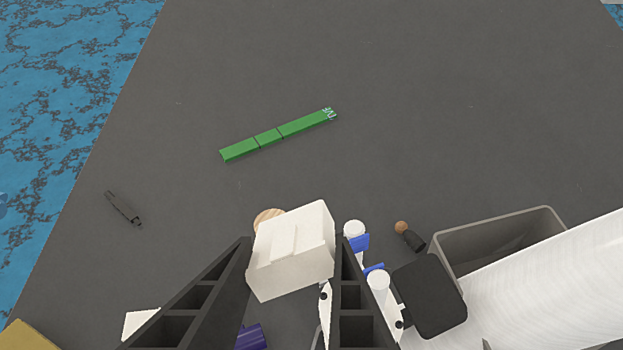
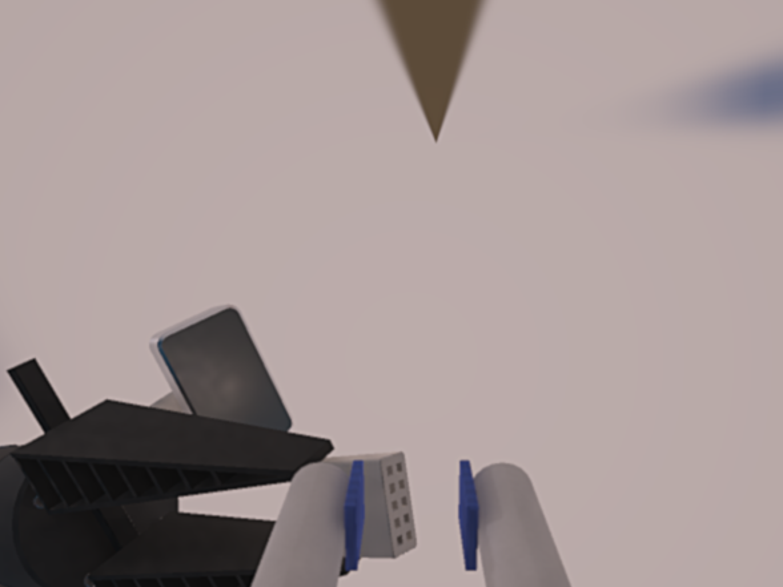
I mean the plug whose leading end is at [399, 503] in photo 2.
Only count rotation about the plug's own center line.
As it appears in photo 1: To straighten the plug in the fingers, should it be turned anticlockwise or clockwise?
clockwise
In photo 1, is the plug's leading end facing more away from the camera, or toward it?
away
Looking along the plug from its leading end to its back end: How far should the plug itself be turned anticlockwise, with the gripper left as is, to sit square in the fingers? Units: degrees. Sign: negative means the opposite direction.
22
